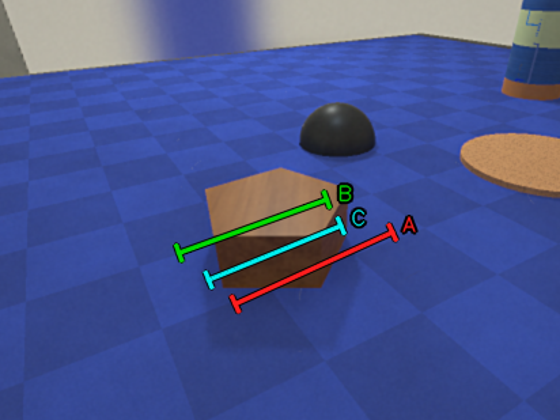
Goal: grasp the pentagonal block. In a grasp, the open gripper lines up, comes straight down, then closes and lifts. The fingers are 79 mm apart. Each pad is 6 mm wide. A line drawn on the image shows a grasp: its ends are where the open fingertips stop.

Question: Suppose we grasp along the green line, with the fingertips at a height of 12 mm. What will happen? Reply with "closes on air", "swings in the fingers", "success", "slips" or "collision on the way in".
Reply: success
